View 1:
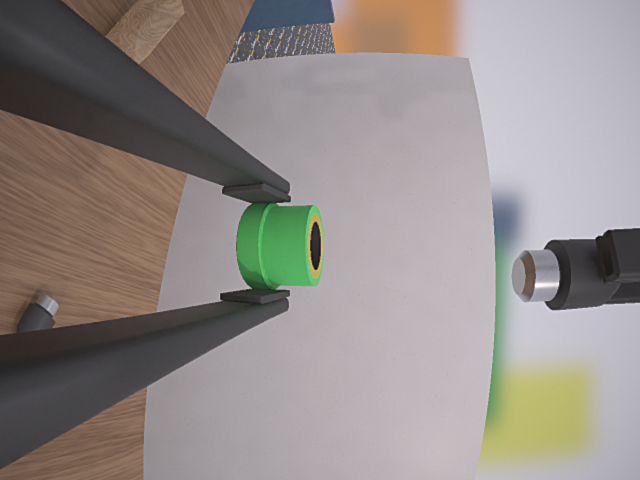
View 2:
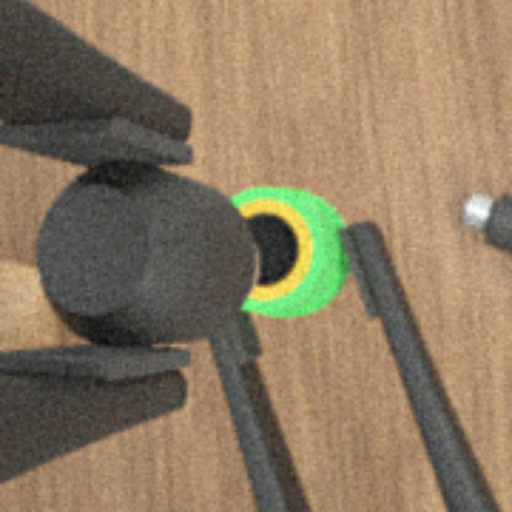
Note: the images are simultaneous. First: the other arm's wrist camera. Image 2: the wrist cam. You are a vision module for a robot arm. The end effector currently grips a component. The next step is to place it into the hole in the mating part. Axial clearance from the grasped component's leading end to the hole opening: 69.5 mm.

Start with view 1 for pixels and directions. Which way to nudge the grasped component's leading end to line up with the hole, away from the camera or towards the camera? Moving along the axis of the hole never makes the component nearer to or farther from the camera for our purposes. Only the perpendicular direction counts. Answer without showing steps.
Away

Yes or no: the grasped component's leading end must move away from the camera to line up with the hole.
Yes
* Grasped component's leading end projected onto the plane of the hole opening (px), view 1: (308, 277)
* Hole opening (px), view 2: (263, 249)
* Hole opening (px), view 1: (315, 245)
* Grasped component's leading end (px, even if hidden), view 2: (213, 266)
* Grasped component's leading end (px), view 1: (518, 276)
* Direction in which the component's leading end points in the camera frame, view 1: [-0.98, 0.01, 0.20]
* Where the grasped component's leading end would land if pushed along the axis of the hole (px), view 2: (320, 276)
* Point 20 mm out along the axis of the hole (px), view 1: (371, 245)
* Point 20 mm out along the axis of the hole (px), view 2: (235, 244)
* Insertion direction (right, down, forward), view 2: [0.25, 0.04, 0.97]
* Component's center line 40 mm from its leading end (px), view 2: (91, 250)
